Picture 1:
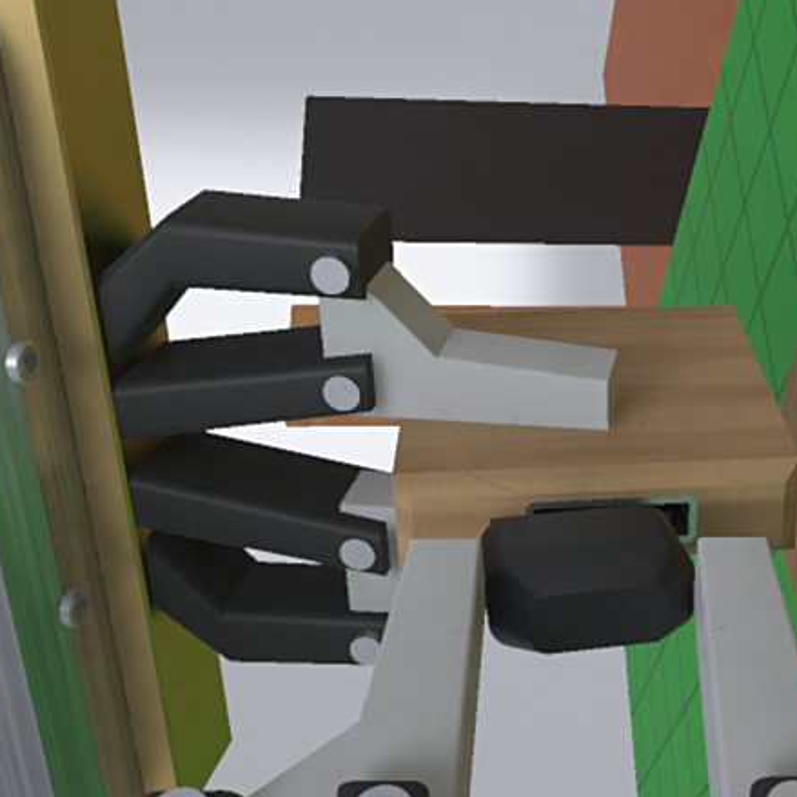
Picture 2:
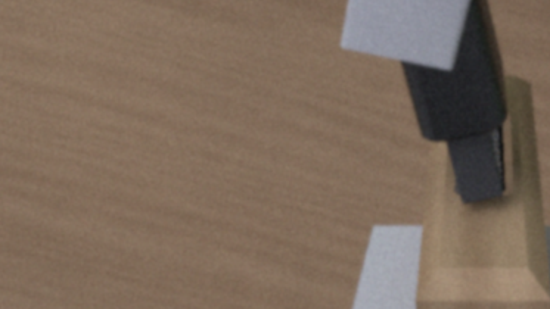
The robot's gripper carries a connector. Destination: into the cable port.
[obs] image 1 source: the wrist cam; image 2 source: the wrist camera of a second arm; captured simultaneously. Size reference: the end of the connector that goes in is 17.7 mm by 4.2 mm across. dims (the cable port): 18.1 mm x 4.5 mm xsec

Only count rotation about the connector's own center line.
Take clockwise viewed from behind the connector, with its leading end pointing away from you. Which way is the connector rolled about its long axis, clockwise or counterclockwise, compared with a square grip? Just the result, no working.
Counterclockwise
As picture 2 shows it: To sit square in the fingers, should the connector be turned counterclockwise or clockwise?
Clockwise
